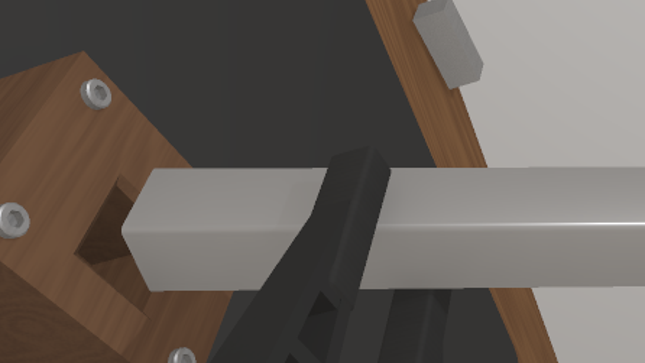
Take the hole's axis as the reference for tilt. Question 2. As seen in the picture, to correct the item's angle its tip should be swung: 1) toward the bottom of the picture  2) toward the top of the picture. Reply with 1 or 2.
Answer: 1
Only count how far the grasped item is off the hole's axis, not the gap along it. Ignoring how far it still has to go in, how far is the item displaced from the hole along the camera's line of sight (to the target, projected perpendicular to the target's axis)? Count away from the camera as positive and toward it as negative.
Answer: -1.1 mm
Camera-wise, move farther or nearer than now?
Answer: Farther
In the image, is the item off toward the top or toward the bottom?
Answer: Top
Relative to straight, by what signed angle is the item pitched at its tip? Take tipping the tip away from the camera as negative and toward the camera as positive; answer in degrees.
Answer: +14°
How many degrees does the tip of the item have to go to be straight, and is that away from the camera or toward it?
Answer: 14°, away from the camera
